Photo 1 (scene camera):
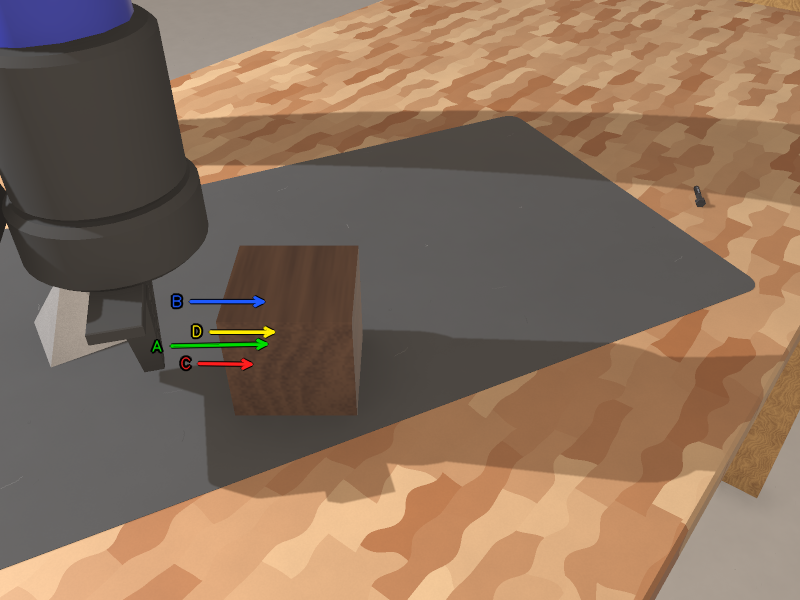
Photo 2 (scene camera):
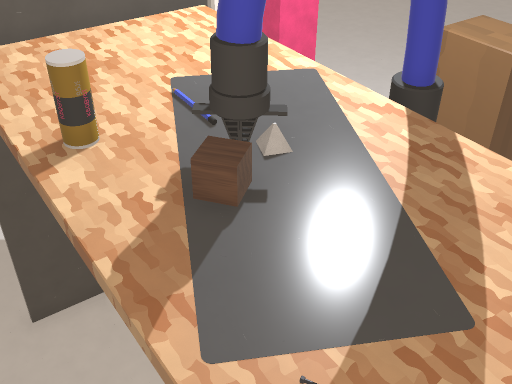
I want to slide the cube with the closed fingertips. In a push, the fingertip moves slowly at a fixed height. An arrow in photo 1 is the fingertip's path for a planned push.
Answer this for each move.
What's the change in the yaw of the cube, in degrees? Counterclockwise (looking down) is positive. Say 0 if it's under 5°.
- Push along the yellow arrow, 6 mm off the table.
-11
